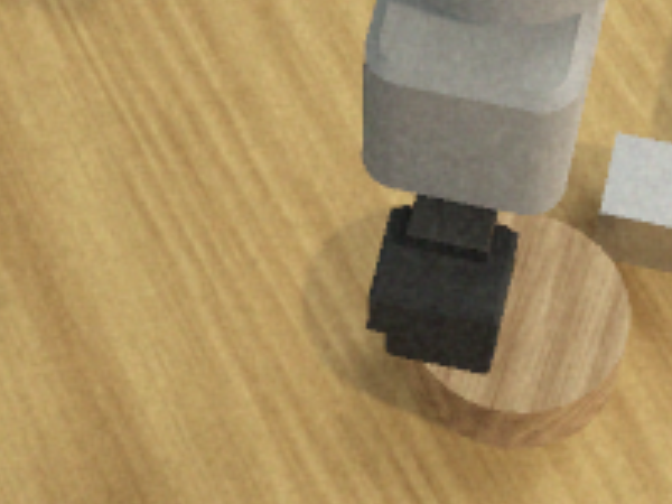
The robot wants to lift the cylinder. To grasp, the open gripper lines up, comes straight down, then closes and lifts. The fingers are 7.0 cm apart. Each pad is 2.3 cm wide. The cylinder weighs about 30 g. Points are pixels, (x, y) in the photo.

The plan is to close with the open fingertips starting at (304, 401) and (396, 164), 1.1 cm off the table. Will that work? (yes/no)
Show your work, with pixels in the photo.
Way in: clear.
Between the pads: nothing. They close 0.4 cm to the side of it.
Answer: no
